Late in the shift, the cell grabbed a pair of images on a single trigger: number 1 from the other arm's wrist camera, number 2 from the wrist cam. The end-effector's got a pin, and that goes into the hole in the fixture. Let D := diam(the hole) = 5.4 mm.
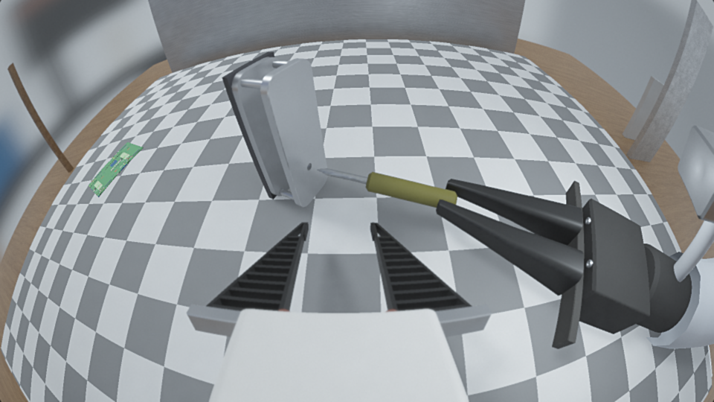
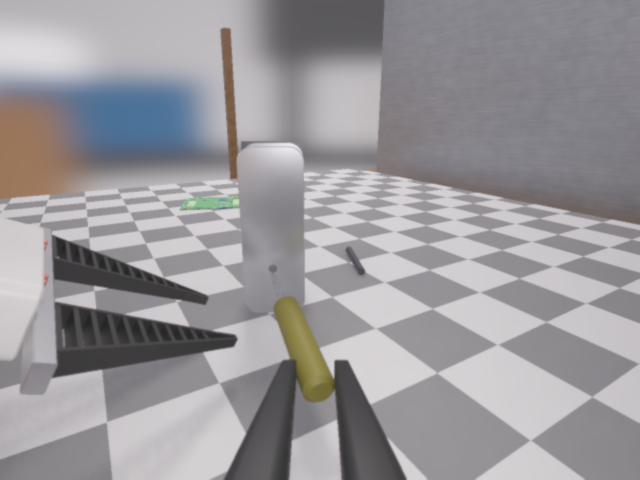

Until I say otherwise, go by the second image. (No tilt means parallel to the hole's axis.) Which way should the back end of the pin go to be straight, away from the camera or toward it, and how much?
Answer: Toward the camera, 4.3 degrees.
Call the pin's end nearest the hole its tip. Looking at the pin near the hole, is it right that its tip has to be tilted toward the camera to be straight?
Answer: No
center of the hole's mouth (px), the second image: [272, 268]
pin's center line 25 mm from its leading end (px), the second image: [281, 295]
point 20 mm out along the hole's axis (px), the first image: [334, 175]
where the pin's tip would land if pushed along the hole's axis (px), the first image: [309, 166]
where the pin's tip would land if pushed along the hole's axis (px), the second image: [272, 268]
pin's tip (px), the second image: [272, 272]
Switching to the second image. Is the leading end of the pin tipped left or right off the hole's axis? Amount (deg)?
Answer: left, 14.2 degrees
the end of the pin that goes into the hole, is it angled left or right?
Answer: left
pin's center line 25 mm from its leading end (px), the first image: [353, 177]
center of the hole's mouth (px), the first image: [309, 166]
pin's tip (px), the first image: [317, 169]
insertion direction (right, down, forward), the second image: [-0.06, -0.31, 0.95]
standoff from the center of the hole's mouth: 0.6 cm
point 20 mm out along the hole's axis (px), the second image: [271, 282]
